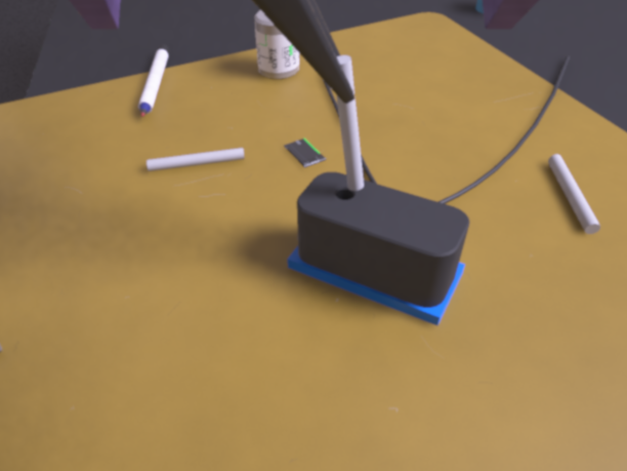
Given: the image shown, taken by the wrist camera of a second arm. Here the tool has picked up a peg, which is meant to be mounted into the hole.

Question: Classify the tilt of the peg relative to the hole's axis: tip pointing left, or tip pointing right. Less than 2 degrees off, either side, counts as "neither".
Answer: Right
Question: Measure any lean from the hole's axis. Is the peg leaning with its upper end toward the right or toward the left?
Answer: Its upper end is leaning toward the left.
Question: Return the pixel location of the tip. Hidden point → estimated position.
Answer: (355, 185)
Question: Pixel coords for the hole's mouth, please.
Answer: (345, 193)
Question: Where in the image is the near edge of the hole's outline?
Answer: (344, 199)
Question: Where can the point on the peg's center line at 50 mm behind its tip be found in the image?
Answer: (344, 88)
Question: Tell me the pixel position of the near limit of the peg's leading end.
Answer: (355, 190)
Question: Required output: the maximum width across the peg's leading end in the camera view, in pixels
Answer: 16 px
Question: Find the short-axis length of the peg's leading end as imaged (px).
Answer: 9 px
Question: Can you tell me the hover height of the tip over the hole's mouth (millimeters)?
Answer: 5 mm
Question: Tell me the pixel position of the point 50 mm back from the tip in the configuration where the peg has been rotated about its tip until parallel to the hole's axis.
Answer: (362, 88)
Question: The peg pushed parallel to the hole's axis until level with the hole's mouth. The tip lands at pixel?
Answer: (355, 193)
